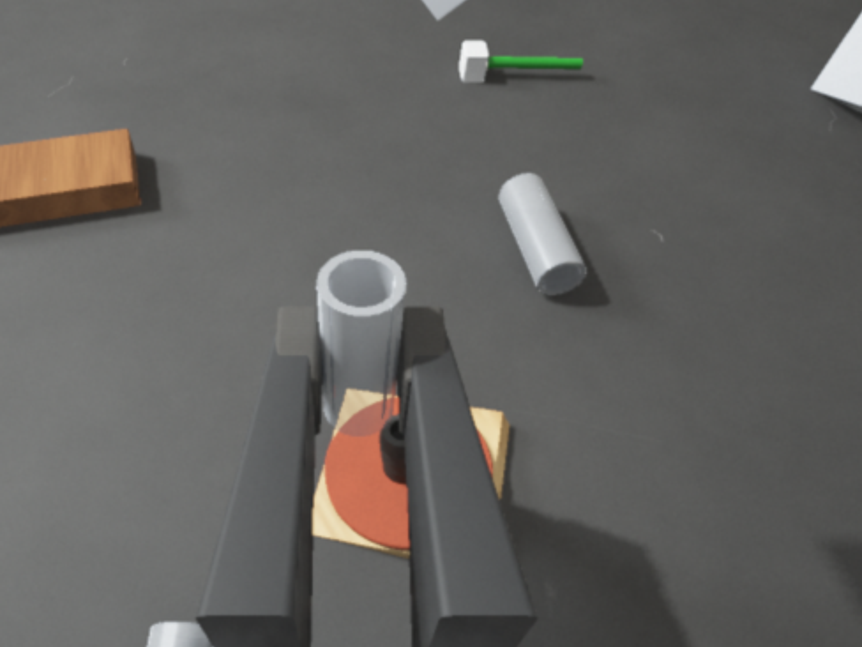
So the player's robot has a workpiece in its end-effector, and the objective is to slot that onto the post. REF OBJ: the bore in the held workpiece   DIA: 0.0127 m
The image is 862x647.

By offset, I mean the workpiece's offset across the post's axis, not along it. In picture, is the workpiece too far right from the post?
No
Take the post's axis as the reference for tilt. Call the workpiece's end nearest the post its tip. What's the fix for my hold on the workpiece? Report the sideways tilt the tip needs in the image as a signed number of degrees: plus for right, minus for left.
6°
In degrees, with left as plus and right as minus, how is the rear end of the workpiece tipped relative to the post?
-6°
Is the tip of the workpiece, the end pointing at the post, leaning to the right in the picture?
No
